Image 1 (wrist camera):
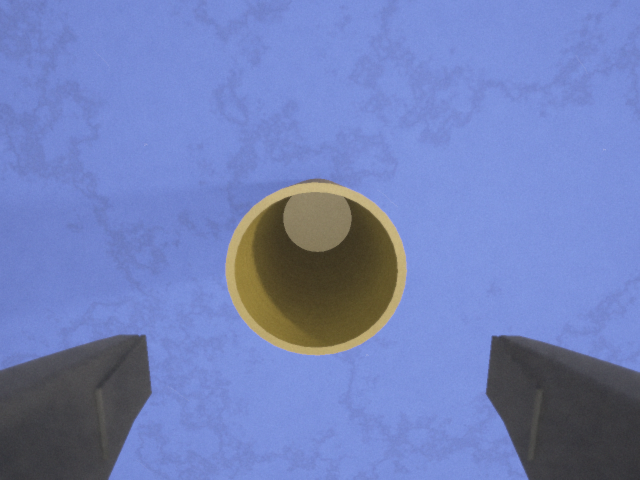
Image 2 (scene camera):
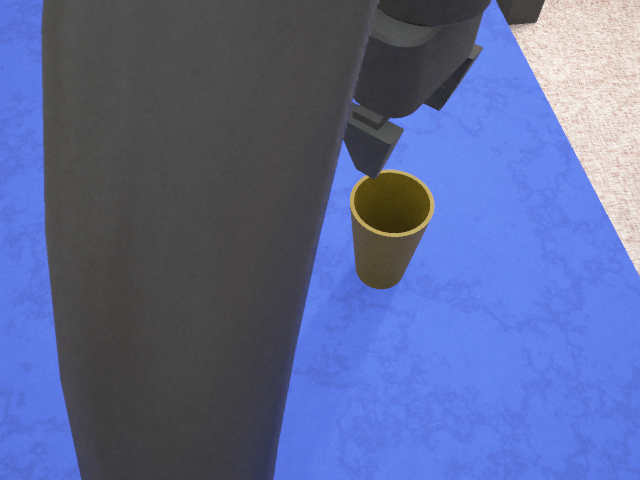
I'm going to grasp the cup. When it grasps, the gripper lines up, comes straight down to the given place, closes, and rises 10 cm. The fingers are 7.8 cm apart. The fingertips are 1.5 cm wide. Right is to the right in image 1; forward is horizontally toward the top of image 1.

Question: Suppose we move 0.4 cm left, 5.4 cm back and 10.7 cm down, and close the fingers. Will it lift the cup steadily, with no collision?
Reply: No.

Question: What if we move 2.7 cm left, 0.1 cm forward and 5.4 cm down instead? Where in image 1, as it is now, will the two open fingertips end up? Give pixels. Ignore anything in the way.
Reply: (129, 281) and (353, 281)

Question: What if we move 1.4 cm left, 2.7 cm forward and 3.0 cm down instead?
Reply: (132, 221) and (409, 222)

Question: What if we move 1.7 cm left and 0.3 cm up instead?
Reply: (68, 371) and (418, 372)

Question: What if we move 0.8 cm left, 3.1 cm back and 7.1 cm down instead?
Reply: (202, 343) and (396, 343)
